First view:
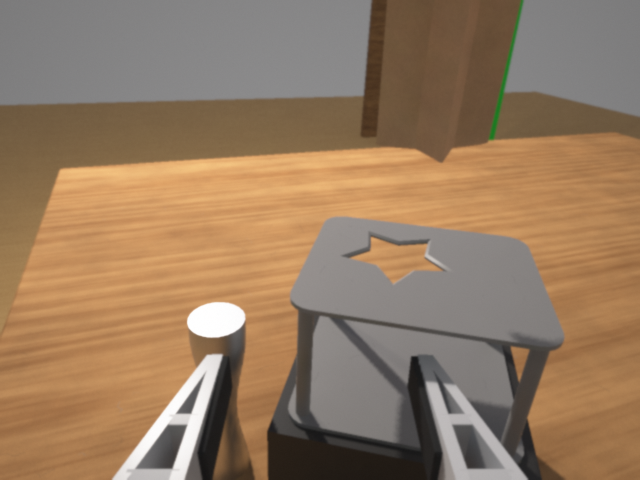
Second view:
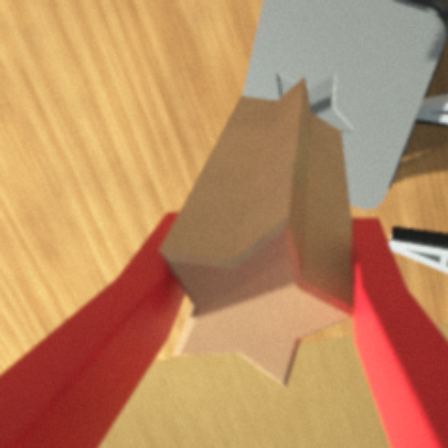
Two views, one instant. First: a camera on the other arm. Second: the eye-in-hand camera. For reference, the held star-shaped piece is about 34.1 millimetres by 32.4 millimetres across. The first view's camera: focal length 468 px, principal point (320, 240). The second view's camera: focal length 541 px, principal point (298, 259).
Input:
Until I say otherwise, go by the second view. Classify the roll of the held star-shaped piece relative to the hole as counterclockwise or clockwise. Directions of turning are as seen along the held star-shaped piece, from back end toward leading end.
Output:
Counterclockwise

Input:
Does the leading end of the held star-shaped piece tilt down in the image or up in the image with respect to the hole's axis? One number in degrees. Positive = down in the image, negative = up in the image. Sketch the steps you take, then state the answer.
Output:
Leading end at (286, 128)
50 mm back along its center line: (275, 187)
If it were straight, that would be at (241, 176)
The difference has a component of 10.2 px down in the image
At about 3.88 px/mm, that's 10.2 / 3.88 = 2.6 mm
Its back end leans asin(2.6 / 50) = 3° that way, so its leading end points up in the image
=> -3

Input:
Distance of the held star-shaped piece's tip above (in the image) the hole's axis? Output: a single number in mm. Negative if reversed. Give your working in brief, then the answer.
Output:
Leading end at (286, 128), hole at (307, 115)
Gap along the axis ≈ 42.0 mm
Pushed straight in, it lands at (310, 103)
Its miss has a component of 11.5 px up in the image
Scale that way ≈ 2.56 px/mm
Offset = 11.5 / 2.56 = 4.5 mm
=> 4.5

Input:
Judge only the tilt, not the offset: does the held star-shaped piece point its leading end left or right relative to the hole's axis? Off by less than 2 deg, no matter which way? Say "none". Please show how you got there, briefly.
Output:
Leading end at (286, 128)
50 mm back along its center line: (275, 187)
If it were straight, that would be at (241, 176)
The difference has a component of 33.1 px right
At about 3.92 px/mm, that's 33.1 / 3.92 = 8.4 mm
Its back end leans asin(8.4 / 50) = 10° that way, so its leading end points left
=> Left

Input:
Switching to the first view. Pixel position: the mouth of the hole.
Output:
(397, 254)

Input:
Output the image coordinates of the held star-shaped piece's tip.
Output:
(427, 138)

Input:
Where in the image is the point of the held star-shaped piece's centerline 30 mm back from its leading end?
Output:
(442, 37)

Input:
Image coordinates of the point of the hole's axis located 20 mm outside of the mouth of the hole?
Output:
(404, 202)

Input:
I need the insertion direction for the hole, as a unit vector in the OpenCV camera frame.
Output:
[-0.04, 0.89, 0.45]

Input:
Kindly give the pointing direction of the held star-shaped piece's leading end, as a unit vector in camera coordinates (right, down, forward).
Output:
[0.00, 0.80, 0.60]

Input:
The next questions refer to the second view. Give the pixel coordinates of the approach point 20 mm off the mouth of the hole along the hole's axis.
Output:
(297, 127)

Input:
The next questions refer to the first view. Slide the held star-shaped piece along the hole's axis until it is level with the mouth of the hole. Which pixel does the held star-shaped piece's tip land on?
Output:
(410, 256)
